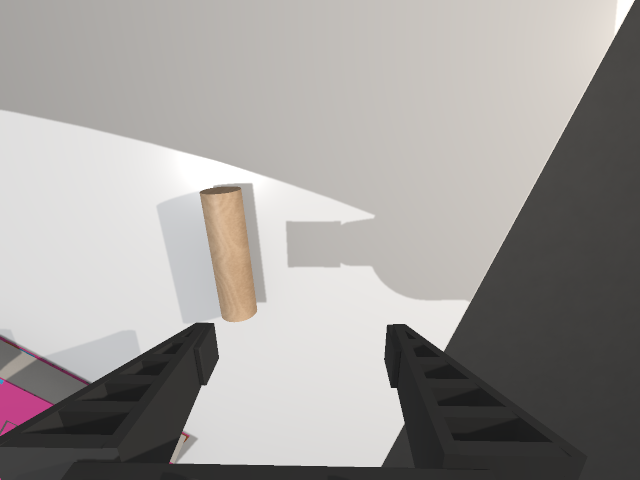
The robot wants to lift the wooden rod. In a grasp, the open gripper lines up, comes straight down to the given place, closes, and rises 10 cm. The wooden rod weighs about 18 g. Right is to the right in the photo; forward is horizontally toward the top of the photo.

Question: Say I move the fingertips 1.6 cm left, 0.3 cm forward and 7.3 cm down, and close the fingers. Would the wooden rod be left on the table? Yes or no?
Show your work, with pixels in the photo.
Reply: Open fingertips: [229, 257] and [336, 258]
Their height above the table: 1.2 cm
Way in: a finger hits the wooden rod at [222, 252].
Answer: Yes
